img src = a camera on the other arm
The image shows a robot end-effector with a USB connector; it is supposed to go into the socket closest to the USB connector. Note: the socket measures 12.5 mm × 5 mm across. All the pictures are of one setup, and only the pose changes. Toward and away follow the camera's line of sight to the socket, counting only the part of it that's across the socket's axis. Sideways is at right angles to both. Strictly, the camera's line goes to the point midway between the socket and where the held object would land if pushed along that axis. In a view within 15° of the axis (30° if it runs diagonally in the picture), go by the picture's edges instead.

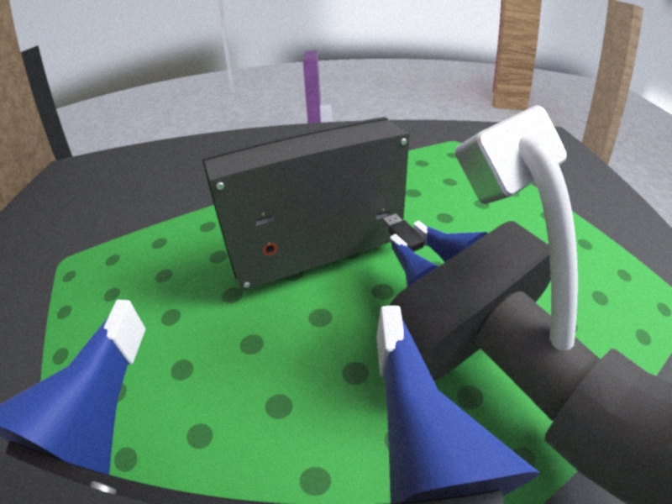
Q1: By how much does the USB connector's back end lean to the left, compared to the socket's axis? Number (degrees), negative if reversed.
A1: +1
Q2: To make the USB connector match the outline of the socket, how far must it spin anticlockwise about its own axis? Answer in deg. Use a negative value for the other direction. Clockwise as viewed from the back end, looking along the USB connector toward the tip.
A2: -3
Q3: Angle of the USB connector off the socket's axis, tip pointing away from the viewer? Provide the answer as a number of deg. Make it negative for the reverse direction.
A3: -1
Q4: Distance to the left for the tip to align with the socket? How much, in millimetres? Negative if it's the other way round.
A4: +1.8
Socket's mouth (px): (383, 214)
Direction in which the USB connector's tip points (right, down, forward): [-0.41, -0.59, 0.70]

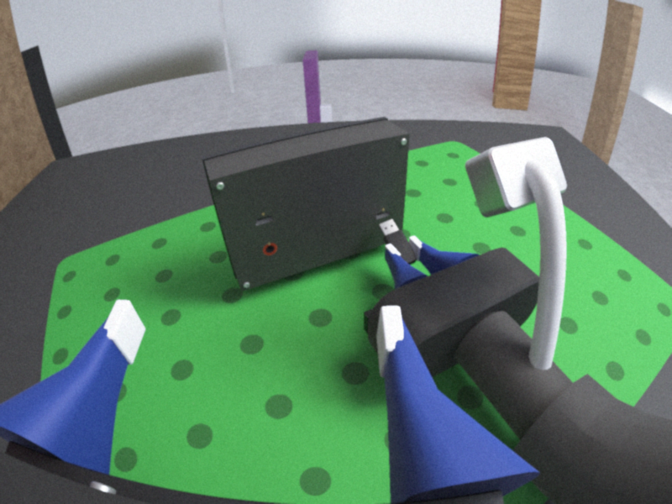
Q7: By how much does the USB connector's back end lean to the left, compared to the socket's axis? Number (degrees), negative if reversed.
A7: +13
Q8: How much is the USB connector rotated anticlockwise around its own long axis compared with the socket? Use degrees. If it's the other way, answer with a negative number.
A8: +11
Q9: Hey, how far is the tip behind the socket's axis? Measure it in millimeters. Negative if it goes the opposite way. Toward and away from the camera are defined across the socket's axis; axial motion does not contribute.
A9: +2.9
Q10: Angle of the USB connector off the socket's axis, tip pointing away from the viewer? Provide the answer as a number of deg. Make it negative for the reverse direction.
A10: -17
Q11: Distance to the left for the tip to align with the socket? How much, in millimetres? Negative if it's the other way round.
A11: -3.1
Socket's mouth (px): (383, 214)
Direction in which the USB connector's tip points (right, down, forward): [-0.39, -0.81, 0.44]

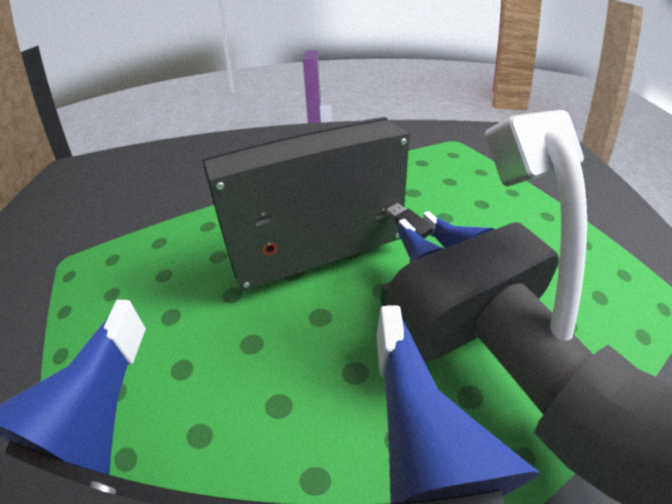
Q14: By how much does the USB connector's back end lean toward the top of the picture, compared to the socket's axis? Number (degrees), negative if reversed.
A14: +6
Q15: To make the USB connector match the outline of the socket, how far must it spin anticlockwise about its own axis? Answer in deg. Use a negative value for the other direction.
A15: -7
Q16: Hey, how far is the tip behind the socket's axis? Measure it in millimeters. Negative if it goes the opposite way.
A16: +0.8
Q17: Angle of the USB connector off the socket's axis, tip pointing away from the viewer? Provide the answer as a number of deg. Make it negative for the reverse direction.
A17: -8
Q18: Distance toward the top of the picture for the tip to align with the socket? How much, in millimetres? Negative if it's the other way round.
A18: -9.3
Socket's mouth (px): (383, 214)
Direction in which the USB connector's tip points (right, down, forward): [-0.55, -0.55, 0.62]

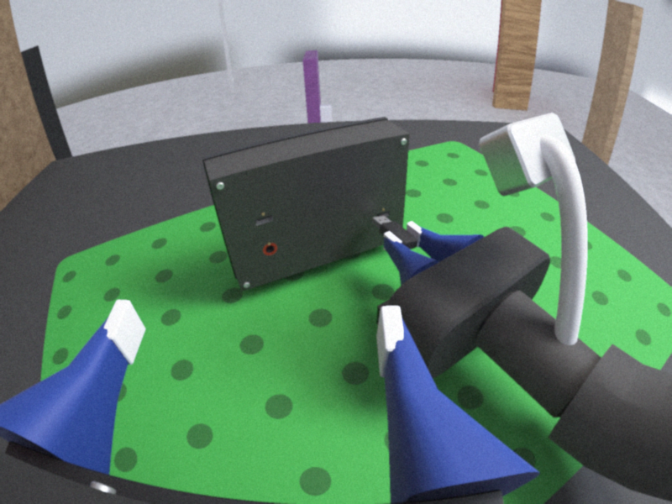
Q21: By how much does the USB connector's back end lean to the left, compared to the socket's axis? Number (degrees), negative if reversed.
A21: -6
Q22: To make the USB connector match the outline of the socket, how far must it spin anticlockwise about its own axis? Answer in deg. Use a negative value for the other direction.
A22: +15
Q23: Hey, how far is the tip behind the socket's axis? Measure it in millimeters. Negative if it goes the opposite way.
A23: -6.9
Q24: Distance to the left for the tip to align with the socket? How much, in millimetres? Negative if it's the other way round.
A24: -5.4
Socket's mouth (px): (383, 214)
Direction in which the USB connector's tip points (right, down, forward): [-0.53, -0.53, 0.66]

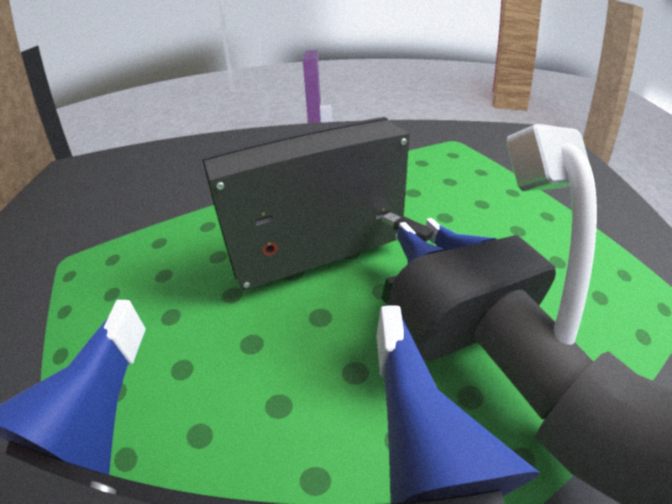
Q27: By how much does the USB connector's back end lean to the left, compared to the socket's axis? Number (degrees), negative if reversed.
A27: -19
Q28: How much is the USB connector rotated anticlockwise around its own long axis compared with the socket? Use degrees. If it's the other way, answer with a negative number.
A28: -14
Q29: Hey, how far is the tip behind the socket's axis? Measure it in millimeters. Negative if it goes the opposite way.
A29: -1.5
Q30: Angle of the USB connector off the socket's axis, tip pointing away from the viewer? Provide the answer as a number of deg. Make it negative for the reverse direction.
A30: -18
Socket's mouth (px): (383, 214)
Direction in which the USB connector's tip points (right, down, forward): [-0.77, -0.41, 0.49]
